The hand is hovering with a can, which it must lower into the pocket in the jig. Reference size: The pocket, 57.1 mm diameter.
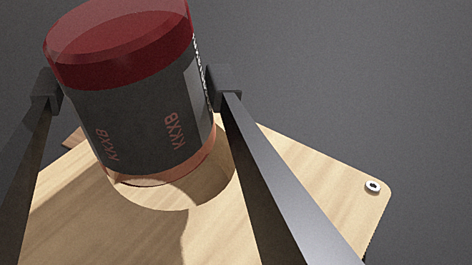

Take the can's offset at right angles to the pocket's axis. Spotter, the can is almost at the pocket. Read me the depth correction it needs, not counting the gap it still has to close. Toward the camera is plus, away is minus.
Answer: -7 mm

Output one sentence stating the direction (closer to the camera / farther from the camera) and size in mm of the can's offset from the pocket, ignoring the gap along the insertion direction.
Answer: The can is 7 mm closer to the camera.

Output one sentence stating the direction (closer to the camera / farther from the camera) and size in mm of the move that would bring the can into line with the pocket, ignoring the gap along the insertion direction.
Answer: Move it 7 mm farther from the camera.

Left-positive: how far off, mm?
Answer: 5 mm

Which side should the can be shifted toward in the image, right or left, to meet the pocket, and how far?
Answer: Right, 5 mm

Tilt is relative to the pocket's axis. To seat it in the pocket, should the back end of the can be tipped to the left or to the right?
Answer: right

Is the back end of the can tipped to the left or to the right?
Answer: left
